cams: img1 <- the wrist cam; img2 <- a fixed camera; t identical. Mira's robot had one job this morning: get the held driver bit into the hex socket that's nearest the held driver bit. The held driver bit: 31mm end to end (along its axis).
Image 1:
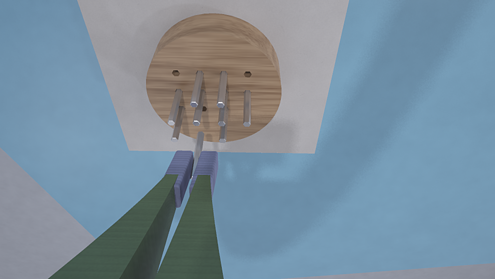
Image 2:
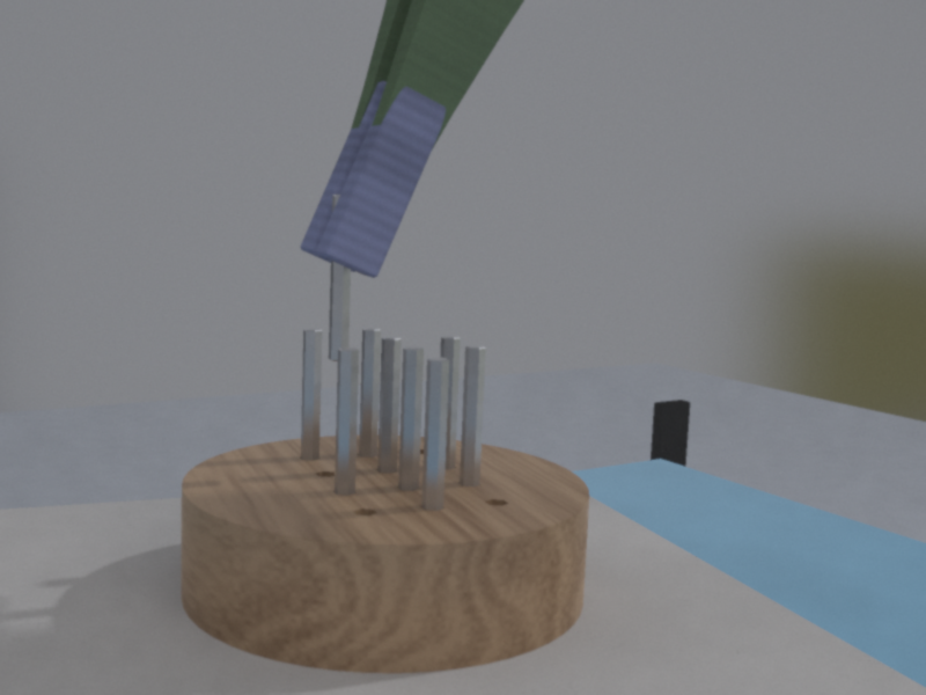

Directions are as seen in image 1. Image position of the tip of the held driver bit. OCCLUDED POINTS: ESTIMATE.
(200, 133)
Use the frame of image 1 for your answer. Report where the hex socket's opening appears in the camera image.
(203, 108)
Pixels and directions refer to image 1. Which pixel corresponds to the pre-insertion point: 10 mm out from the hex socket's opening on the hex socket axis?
(201, 120)
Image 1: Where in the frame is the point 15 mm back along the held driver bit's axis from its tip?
(197, 153)
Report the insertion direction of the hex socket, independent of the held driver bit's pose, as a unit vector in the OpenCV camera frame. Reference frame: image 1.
[0.01, -0.71, 0.71]
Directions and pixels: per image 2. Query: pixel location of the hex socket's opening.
(326, 474)
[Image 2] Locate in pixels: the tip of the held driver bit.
(338, 360)
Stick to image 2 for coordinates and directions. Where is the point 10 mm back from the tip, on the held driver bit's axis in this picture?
(339, 307)
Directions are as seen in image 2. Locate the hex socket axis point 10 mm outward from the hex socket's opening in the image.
(327, 423)
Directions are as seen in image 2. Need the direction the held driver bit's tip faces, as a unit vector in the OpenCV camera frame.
[-0.04, 0.99, 0.15]
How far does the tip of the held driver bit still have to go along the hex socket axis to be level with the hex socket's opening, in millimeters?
22.4 mm
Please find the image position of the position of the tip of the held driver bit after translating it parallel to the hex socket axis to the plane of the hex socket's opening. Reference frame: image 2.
(335, 474)
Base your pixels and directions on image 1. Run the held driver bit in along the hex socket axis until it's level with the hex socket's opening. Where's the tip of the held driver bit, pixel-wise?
(204, 106)
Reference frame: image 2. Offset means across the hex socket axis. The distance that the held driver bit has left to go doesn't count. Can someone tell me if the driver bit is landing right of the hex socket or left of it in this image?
It's landing right of it.
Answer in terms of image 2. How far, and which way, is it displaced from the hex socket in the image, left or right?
1.7 mm right
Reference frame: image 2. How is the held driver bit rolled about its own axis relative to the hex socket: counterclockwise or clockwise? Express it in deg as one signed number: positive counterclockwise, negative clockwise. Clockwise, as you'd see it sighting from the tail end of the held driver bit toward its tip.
0
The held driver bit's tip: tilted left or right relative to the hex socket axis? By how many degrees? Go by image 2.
0°
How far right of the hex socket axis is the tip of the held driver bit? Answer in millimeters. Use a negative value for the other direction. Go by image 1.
0.6
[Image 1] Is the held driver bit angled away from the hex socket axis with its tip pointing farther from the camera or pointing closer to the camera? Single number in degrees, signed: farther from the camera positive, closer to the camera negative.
0
